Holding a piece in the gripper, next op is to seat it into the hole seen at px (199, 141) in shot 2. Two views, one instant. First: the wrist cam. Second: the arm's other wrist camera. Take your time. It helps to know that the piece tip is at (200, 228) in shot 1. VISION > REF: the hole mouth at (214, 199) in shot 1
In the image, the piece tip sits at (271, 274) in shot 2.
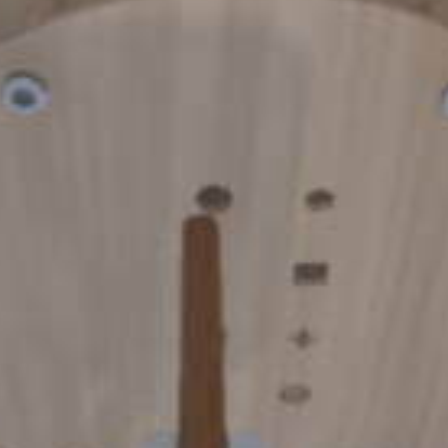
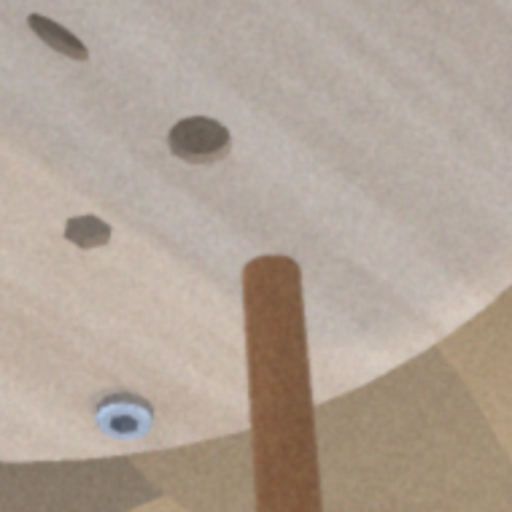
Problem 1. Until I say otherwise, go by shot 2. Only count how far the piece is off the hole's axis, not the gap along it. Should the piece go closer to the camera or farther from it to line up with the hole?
Closer
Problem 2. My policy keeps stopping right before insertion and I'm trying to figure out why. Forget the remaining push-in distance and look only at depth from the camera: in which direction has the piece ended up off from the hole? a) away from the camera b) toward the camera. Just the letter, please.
a
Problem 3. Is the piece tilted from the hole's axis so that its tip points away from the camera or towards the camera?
towards
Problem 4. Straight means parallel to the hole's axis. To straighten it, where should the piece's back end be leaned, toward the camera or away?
It should be leaned toward the camera.
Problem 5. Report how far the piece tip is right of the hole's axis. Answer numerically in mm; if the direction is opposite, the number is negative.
6.8
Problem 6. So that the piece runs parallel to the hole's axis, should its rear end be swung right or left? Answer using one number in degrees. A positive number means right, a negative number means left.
-3
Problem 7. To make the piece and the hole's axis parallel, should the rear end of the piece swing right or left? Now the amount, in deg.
3° left
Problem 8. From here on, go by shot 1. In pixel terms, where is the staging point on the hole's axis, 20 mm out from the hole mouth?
(214, 298)
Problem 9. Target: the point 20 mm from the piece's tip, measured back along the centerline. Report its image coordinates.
(201, 332)
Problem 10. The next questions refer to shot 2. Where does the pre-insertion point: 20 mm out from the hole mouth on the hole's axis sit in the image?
(192, 295)
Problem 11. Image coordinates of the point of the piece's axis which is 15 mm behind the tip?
(281, 411)
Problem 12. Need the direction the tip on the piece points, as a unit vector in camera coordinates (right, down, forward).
[-0.07, -0.77, 0.63]
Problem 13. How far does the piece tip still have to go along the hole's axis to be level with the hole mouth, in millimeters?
13.7 mm
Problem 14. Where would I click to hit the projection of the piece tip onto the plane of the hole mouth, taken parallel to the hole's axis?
(270, 171)
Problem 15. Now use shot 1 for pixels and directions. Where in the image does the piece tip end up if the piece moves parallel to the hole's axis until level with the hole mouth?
(201, 163)
